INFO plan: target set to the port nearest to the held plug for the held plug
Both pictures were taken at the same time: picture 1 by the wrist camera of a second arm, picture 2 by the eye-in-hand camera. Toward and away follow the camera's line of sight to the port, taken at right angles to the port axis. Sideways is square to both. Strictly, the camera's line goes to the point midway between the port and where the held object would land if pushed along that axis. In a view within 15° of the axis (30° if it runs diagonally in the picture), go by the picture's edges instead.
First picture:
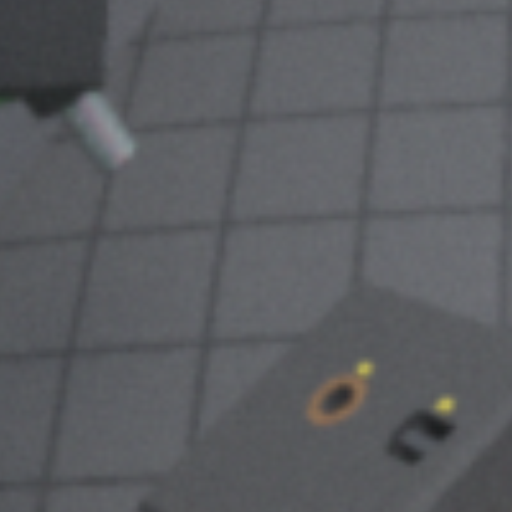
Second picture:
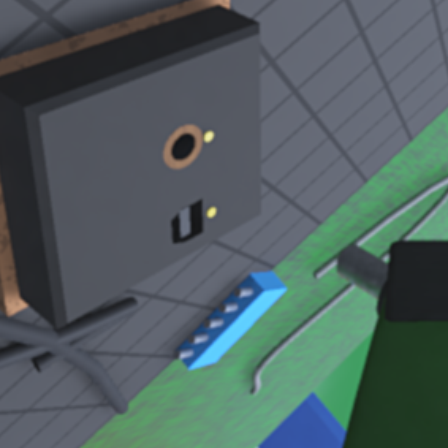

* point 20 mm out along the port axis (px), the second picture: (255, 189)
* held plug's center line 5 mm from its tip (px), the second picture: (368, 272)
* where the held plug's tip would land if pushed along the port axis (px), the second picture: (160, 146)
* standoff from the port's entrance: 46.1 mm
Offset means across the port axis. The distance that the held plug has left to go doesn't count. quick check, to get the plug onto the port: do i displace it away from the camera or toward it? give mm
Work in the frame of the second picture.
away from the camera, 5.1 mm
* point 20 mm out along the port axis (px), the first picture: (264, 294)
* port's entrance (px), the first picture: (337, 399)
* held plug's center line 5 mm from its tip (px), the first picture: (97, 130)
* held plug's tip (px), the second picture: (344, 258)
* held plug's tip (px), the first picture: (119, 162)
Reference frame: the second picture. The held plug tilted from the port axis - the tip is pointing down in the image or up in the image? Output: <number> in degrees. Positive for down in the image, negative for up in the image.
0
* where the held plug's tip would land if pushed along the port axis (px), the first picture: (302, 420)
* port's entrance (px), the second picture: (183, 146)
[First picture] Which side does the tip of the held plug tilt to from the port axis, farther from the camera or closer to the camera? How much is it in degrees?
0 degrees
